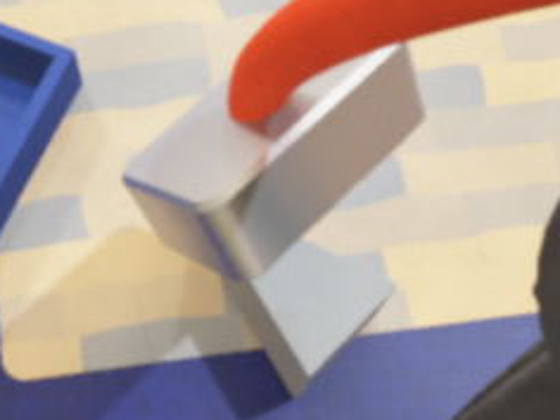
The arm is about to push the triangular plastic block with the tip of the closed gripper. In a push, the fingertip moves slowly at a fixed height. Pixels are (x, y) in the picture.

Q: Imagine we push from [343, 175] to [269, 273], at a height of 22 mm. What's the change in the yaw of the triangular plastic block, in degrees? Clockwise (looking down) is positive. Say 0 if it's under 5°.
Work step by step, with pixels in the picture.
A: In the picture, it goes mostly down.
The center of mass is at [292, 297]. Projected to the push's height, it's at [294, 291].
The push's line passes left of the center of mass.
Pushing down, left of the center of mass, turns it counterclockwise.
Answer: -37
